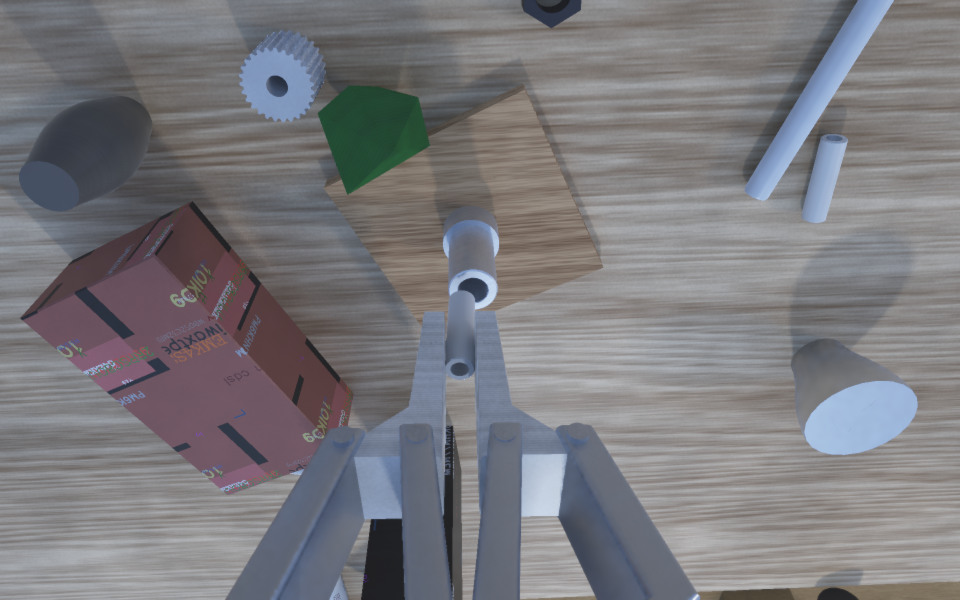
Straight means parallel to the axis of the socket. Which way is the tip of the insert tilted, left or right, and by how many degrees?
Right, 2 degrees
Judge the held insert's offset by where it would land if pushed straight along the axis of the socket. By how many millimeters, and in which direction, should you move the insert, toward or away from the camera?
1 mm away from the camera
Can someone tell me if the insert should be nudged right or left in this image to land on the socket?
It should be nudged right.
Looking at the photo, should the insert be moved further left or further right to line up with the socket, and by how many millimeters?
Further right, 3 mm
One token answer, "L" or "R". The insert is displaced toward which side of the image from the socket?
L
